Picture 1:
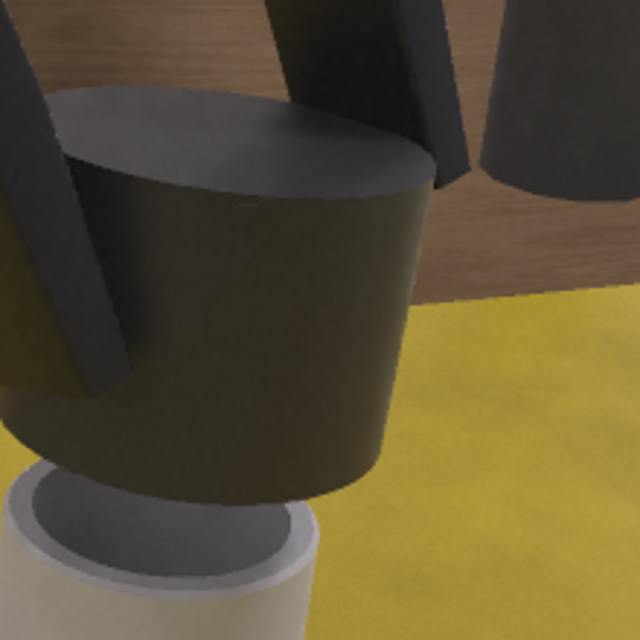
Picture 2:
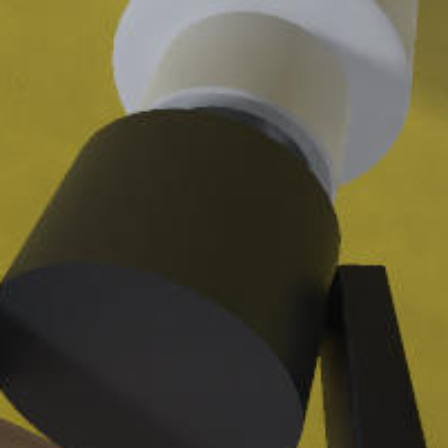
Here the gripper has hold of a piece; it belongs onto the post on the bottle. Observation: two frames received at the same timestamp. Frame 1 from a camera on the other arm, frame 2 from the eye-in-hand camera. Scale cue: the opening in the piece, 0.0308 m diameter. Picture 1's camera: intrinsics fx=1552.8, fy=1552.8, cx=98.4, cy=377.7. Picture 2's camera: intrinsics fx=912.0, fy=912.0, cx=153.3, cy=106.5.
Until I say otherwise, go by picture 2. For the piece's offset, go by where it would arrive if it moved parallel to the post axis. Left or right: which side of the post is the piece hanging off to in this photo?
left
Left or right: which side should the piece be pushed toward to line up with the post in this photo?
right
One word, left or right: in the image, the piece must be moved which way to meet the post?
right
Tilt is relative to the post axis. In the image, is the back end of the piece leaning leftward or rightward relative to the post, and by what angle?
Leftward, 2°
